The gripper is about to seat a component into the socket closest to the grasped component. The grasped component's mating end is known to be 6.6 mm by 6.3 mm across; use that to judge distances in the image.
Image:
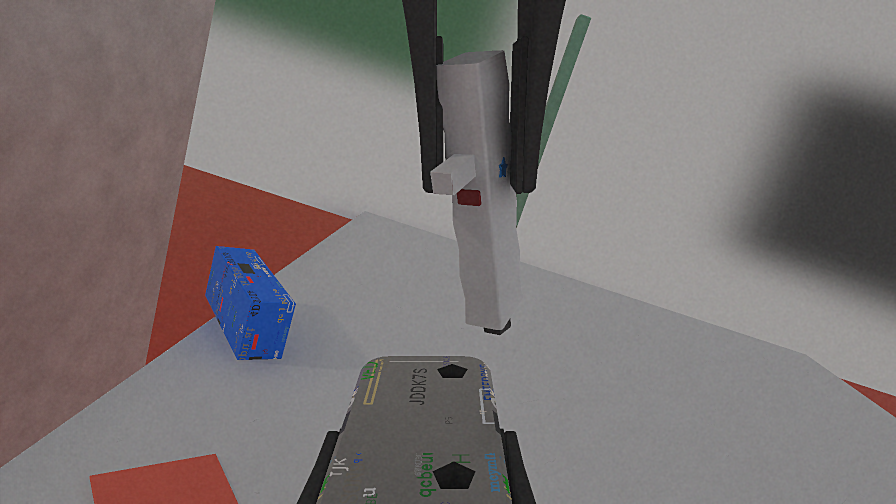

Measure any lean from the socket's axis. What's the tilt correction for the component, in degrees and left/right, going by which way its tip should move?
6° left
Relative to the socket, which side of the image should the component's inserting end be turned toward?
Left
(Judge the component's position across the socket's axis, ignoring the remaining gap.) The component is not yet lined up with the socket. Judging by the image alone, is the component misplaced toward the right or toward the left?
Toward the right
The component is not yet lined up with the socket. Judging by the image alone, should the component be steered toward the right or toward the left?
Toward the left
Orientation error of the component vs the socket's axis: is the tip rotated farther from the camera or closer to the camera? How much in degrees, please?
Farther, 13 deg
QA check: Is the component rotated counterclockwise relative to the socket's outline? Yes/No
No
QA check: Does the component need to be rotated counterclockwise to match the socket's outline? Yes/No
Yes
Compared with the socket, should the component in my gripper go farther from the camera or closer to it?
It should go farther from the camera.
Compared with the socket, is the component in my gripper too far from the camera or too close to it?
It's too close to the camera.
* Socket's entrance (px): (452, 371)
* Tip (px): (496, 327)
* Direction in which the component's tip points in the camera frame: [0.12, 0.88, 0.46]
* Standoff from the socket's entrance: 12 mm
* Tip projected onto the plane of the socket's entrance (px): (495, 374)
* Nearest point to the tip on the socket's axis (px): (452, 325)
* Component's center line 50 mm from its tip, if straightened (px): (502, 112)
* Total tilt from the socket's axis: 15 deg
